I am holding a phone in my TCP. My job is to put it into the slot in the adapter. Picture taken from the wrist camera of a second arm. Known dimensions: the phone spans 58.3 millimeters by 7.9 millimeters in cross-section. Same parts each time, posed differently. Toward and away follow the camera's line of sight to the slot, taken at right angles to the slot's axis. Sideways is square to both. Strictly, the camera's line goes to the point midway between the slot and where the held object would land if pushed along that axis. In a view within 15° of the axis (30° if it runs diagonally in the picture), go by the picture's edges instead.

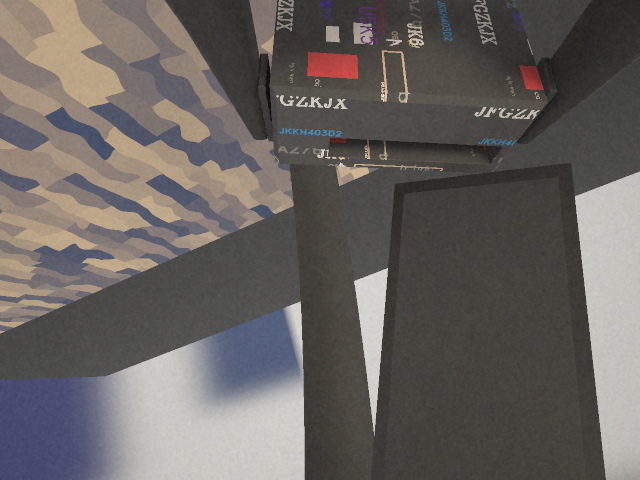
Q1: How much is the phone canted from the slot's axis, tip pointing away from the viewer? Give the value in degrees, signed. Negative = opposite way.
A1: -1
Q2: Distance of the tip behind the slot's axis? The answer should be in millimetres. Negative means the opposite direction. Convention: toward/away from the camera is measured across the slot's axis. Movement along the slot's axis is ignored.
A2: 15.3
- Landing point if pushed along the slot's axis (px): (472, 164)
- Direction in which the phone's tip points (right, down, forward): [0.14, -0.92, 0.36]
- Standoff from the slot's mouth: 6.6 mm

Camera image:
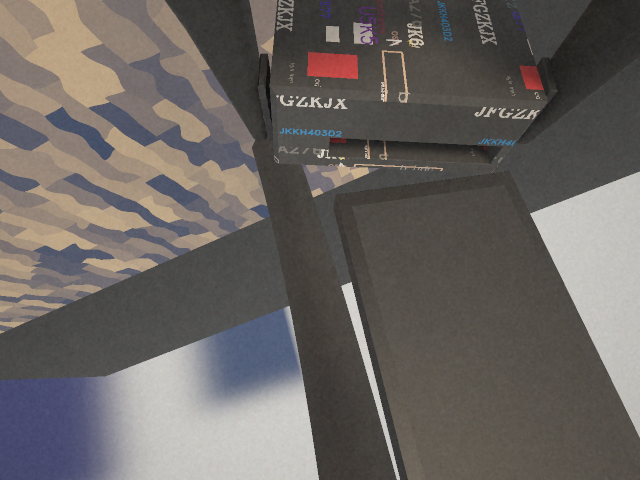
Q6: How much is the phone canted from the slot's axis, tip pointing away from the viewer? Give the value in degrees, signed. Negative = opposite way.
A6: -4
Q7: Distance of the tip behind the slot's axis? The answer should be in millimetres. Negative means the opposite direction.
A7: -4.1
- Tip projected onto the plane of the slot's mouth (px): (416, 143)
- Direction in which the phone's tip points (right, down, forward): [-0.20, -0.89, 0.42]
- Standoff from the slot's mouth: 18.5 mm

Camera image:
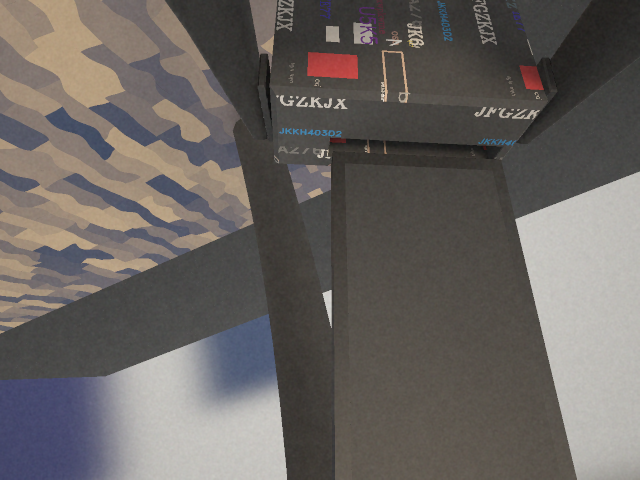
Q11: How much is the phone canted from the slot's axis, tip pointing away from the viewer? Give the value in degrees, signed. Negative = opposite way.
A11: 0
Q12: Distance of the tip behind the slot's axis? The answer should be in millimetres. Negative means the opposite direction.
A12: 0.0
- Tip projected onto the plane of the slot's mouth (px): (413, 151)
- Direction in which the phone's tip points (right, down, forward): [0.01, -0.90, 0.43]
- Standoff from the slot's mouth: 4.5 mm

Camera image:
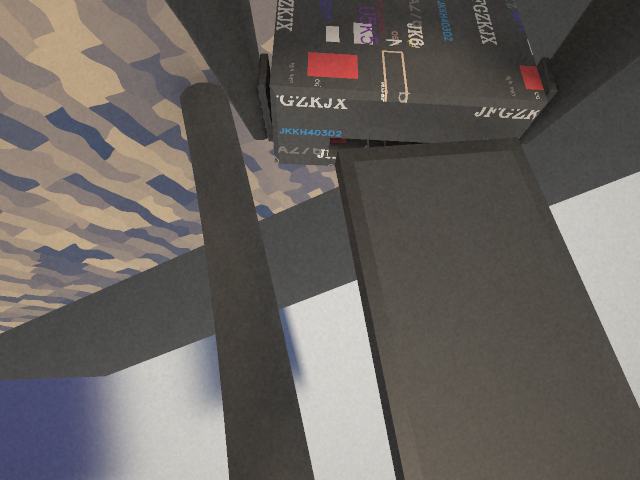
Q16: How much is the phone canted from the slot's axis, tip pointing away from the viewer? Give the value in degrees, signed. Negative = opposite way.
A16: -3
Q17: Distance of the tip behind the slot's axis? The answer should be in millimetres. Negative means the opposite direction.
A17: -11.6
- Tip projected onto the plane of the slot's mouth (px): (423, 127)
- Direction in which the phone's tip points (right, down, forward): [-0.14, -0.90, 0.42]
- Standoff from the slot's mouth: 9.4 mm

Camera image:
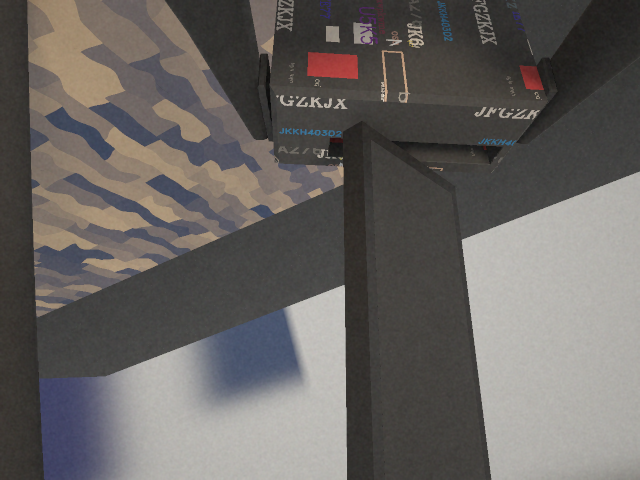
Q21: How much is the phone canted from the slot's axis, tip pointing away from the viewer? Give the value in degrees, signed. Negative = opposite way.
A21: -5
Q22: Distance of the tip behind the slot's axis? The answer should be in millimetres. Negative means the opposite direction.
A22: 1.9
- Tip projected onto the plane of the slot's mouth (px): (404, 156)
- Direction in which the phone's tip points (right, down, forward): [0.01, -0.94, 0.35]
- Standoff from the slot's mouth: 2.3 mm

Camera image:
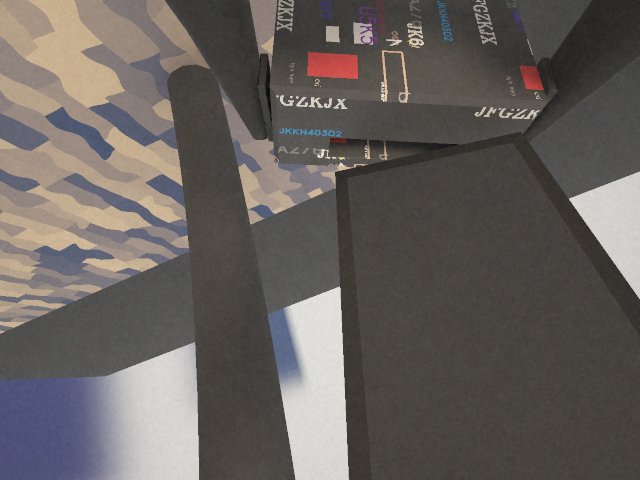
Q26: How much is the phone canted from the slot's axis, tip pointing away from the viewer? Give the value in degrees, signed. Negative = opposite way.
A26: 18
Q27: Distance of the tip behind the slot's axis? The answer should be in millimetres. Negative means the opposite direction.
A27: -7.1
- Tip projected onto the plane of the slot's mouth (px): (421, 137)
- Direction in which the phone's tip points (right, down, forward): [0.00, -0.71, 0.71]
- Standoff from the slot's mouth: 10.4 mm
